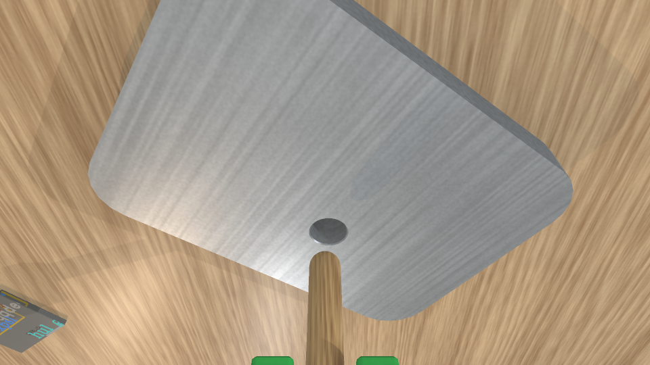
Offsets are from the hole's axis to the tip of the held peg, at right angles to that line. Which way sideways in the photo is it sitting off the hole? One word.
left
